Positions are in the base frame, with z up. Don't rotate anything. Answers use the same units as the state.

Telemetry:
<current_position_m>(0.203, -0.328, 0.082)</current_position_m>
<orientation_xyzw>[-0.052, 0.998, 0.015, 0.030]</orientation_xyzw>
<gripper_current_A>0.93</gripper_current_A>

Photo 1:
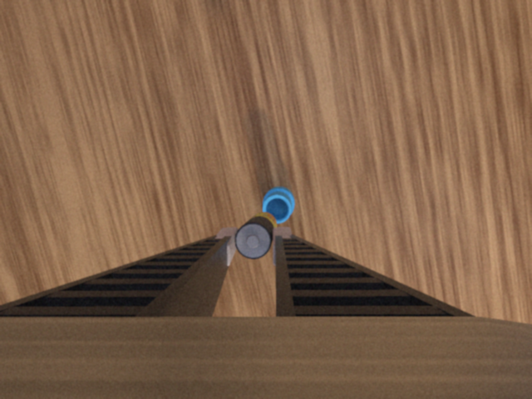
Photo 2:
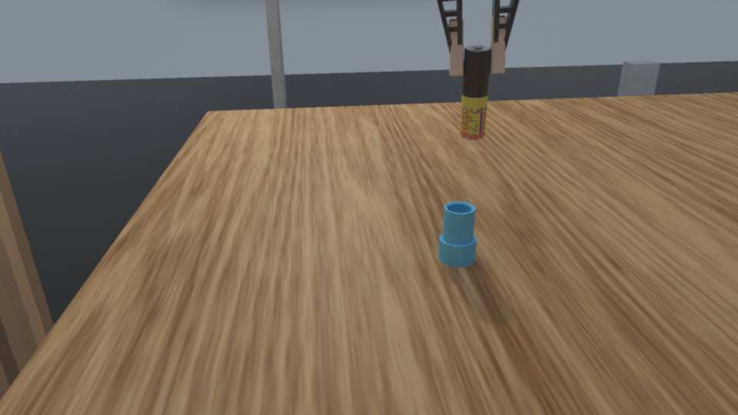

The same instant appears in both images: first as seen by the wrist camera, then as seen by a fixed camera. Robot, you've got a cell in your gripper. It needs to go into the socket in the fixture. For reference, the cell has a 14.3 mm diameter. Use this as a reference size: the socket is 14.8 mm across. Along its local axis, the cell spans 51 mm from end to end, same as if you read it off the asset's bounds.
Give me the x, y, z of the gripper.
(0.203, -0.328, 0.082)
